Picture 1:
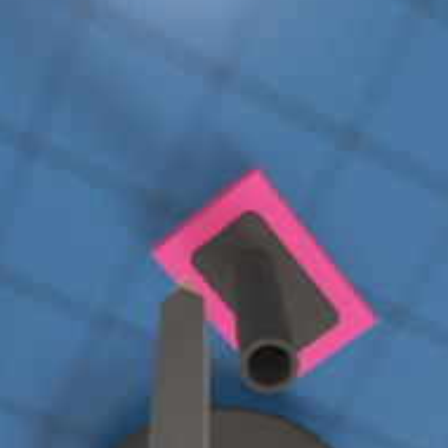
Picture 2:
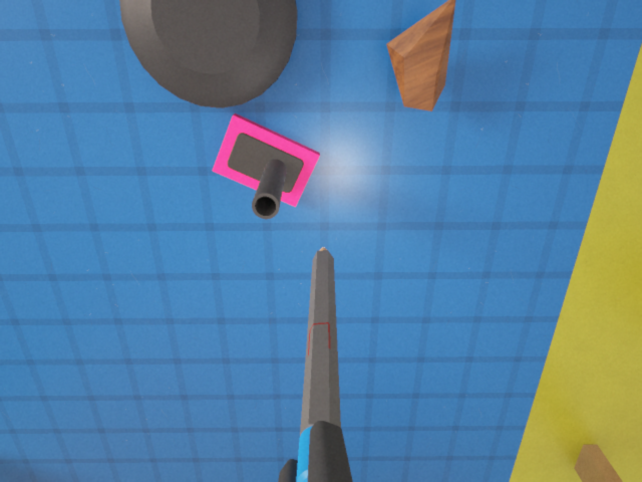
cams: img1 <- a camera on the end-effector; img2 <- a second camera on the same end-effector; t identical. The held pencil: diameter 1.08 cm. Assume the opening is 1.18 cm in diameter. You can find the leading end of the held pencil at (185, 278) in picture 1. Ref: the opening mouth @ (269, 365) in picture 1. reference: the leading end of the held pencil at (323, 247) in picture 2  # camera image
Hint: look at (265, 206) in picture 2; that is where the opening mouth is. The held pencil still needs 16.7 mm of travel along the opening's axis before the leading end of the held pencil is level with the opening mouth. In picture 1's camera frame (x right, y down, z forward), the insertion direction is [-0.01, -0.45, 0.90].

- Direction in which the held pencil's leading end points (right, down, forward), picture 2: [0.02, -0.37, 0.93]
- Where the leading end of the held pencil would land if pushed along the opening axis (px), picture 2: (322, 234)
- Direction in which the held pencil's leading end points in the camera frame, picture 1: [0.01, -0.52, 0.85]
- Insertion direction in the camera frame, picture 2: [-0.01, -0.45, 0.90]
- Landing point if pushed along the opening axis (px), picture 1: (185, 254)
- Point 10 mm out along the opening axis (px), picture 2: (263, 213)
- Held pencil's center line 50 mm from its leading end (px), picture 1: (181, 395)
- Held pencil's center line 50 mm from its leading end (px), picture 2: (322, 290)
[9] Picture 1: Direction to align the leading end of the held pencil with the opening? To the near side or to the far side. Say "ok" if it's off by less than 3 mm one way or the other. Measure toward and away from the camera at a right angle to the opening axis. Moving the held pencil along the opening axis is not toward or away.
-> Far side
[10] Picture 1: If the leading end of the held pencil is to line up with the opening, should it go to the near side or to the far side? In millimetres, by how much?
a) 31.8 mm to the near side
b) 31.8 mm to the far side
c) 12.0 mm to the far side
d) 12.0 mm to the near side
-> b
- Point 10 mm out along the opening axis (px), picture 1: (272, 383)
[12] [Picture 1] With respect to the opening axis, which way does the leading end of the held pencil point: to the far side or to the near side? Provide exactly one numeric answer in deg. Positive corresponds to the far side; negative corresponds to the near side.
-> -5
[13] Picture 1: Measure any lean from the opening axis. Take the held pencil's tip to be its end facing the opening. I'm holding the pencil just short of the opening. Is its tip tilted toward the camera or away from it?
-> Toward the camera.
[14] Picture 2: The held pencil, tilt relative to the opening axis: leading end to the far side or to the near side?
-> Far side
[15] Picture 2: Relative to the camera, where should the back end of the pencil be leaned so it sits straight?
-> Away from the camera
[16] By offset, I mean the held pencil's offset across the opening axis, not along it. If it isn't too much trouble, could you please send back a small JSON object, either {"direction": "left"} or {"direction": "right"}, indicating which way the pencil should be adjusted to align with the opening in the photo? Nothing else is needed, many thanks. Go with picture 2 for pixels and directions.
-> {"direction": "left"}
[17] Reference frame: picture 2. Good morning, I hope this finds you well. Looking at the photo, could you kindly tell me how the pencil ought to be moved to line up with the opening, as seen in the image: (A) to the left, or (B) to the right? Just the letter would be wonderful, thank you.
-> A
